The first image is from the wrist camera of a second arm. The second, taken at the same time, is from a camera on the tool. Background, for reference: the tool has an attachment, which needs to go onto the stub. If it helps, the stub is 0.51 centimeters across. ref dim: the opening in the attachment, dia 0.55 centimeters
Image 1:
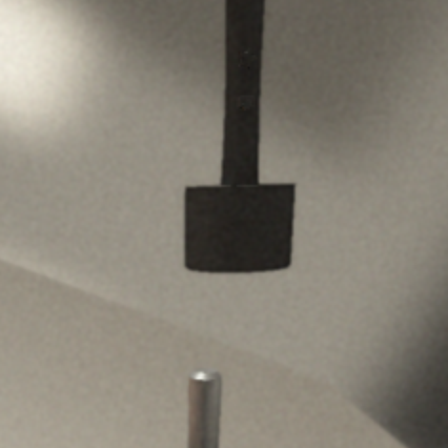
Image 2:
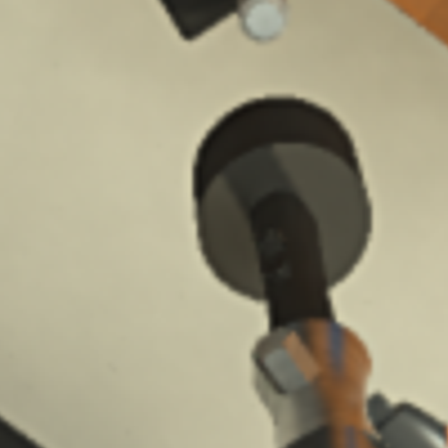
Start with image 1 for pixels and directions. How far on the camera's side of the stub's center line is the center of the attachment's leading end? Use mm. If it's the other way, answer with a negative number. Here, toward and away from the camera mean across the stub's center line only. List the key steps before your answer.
Image 1: leading end at [237, 267], stub at [205, 370]
Image 2: leading end at [274, 174], stub at [264, 20]
Let g be the gap along the axis, d the offset away from image 1's camera, and s the offset to the right in image 1
s ≈ 4.0 mm
In image 1 it looks 15.5 mm out along the axis: 0.97 g + 0.24 d = 15.5
In image 2 it looks 14.4 mm out along the axis: 0.33 g + 0.9 d + 0.27 s = 14.4
Solving: g = 13.5 mm, d = 9.8 mm
Answer: -9.8

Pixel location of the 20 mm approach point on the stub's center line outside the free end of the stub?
[211, 227]

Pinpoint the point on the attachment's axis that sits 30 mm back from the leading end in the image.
[244, 39]

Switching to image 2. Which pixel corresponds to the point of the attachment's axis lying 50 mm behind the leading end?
[325, 443]

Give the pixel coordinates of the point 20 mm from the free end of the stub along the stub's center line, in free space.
[274, 94]

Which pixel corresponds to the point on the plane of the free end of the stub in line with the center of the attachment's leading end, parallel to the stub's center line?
[268, 120]

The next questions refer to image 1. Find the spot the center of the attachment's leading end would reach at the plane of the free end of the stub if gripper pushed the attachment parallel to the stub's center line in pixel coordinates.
[232, 355]
